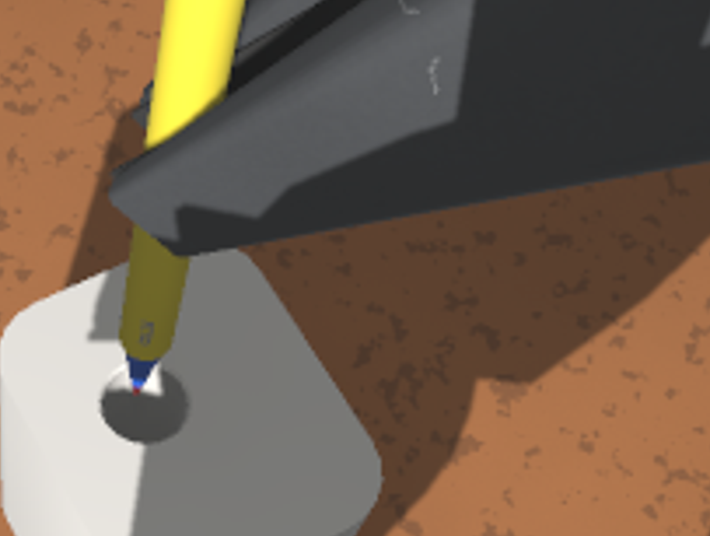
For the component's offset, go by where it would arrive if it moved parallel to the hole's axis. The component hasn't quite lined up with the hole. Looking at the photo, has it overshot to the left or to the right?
It has overshot to the left.
